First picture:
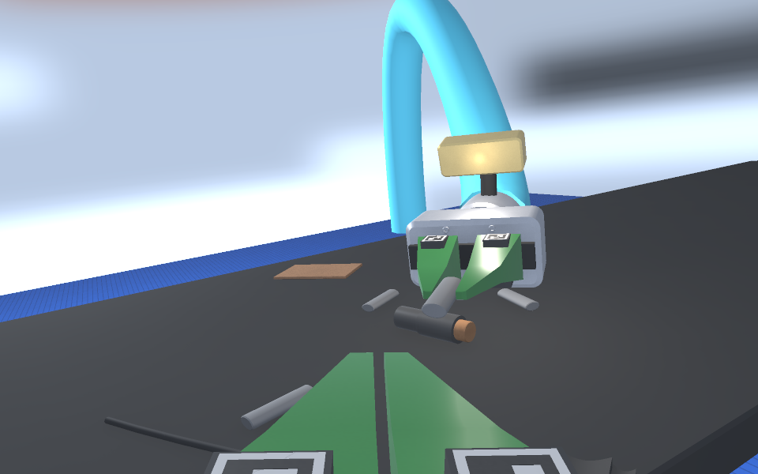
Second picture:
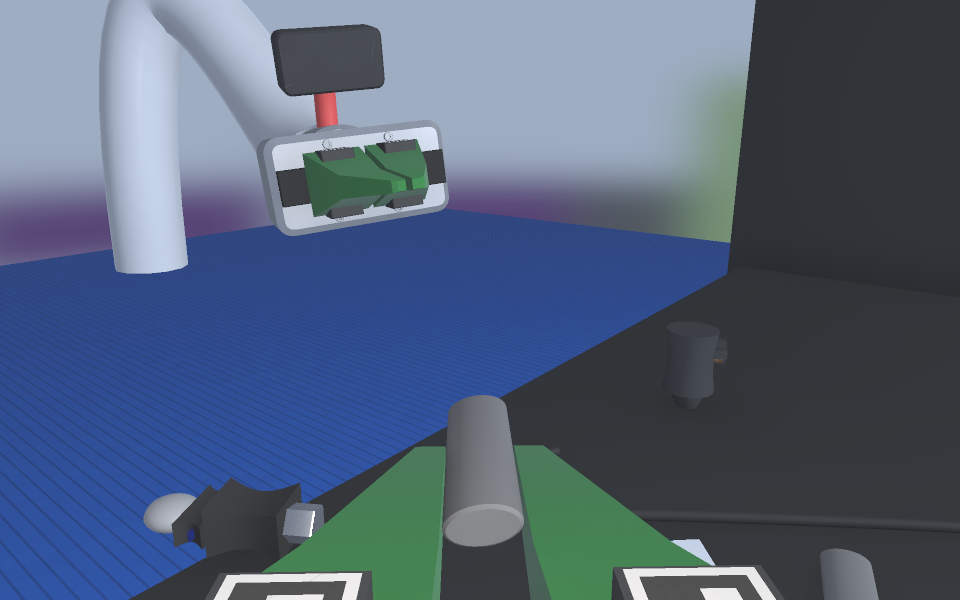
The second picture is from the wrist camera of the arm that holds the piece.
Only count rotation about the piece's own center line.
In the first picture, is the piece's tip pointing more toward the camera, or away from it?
toward

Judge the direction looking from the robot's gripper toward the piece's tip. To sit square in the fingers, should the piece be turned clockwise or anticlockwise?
clockwise

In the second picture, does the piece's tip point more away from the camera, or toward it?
away

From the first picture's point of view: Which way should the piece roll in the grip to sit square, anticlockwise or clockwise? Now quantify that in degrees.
9 degrees anticlockwise
